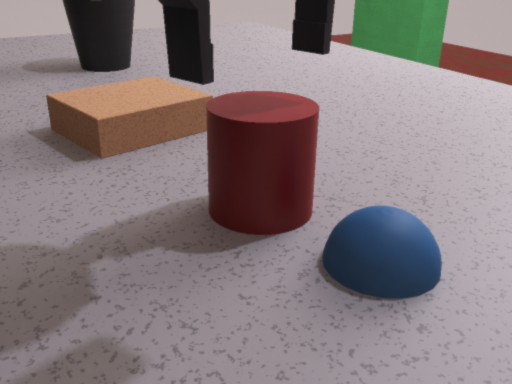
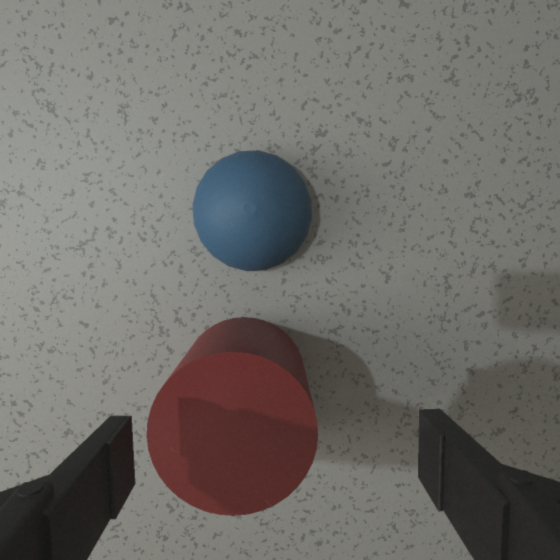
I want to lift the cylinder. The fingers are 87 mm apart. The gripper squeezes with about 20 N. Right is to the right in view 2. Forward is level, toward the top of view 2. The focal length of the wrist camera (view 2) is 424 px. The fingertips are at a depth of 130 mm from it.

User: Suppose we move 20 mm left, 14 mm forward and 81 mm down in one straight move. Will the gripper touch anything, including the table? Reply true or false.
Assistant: false

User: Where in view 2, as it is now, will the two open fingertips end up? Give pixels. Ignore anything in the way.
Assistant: (146, 340) and (324, 337)

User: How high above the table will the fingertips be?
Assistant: 12 mm

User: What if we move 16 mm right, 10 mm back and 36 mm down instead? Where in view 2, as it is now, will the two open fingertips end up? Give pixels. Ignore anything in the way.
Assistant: (204, 427) and (425, 422)

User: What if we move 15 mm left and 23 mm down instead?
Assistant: (112, 417) and (353, 412)

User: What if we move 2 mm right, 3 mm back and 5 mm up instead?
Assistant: (134, 467) and (428, 460)

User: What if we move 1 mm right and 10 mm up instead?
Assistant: (124, 468) and (433, 461)

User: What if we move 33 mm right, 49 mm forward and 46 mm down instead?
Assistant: (249, 275) and (464, 271)

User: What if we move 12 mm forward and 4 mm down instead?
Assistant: (136, 407) and (415, 401)
